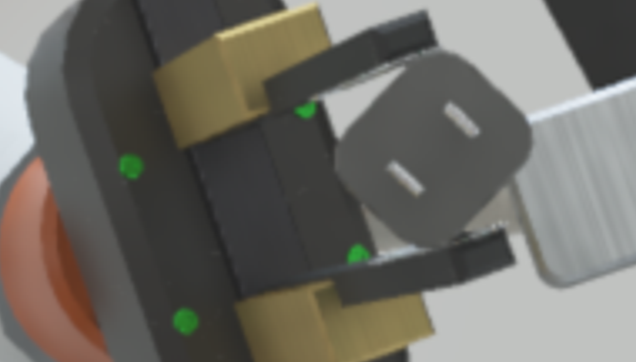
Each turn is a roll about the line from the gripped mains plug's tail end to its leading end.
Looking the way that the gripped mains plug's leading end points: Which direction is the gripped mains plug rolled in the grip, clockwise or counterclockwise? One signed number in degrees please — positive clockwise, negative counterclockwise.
26.9
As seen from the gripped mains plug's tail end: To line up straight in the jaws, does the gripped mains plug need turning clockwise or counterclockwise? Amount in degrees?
26.9° counterclockwise
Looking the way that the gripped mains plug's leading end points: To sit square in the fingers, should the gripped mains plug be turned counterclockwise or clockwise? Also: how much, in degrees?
26.9° counterclockwise
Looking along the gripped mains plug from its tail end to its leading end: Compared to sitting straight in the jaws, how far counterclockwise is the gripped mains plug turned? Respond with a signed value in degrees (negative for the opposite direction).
-26.9
